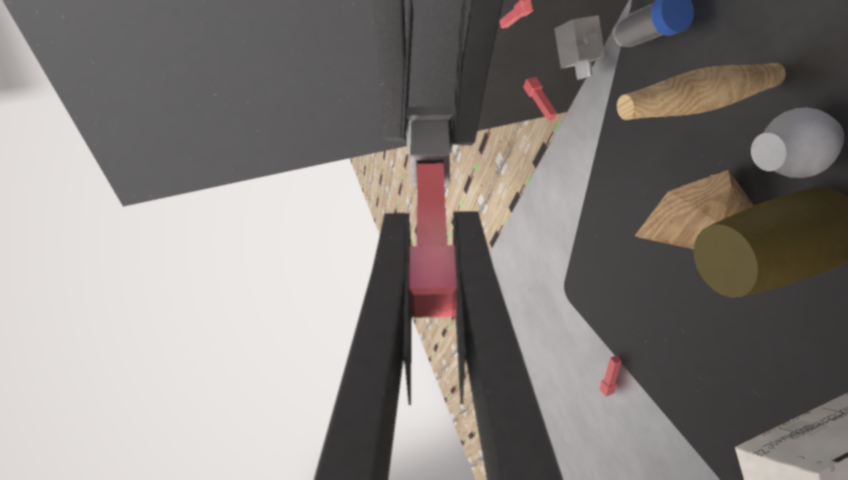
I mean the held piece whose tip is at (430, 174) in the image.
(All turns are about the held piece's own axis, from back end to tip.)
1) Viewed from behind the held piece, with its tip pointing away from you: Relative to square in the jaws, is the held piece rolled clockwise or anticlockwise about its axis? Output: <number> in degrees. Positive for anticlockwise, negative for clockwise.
0
